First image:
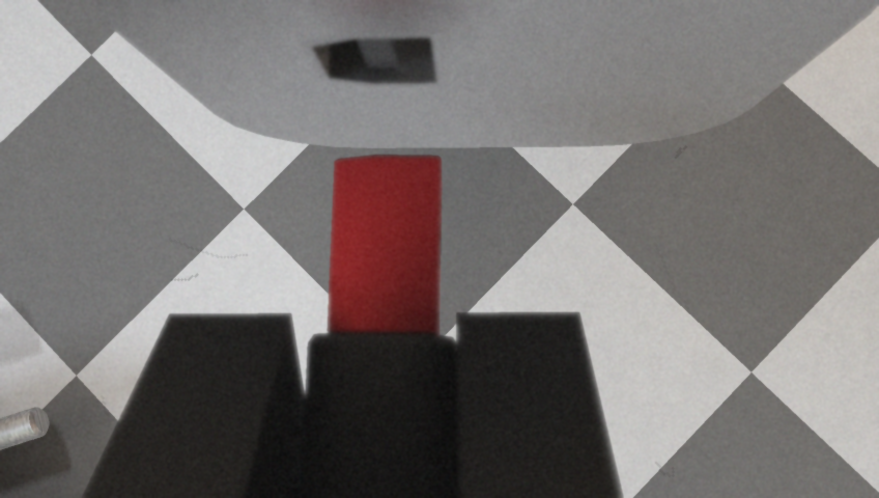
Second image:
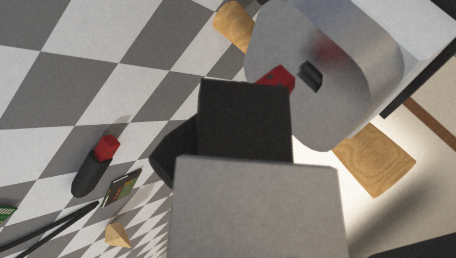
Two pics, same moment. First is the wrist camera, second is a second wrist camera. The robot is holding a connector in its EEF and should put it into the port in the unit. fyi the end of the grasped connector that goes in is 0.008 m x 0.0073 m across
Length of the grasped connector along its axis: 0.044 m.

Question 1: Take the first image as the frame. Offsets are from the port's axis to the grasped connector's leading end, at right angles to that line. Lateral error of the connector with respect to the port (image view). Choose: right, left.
Right

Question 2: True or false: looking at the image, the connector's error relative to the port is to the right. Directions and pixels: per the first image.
True

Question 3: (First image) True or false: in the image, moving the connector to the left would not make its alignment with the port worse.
True

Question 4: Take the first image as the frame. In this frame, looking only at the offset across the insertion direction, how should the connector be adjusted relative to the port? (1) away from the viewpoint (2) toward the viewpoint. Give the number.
2

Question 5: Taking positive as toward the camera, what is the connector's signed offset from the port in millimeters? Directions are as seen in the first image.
-3.9 mm

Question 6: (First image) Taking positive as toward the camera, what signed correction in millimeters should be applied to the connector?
+3.9 mm

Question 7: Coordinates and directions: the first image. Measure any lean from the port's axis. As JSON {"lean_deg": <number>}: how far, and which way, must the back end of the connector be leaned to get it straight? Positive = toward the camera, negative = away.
{"lean_deg": -3}

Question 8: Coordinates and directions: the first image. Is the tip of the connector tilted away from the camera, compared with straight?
Yes

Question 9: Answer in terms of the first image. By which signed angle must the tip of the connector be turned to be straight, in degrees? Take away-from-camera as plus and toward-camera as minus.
-3°
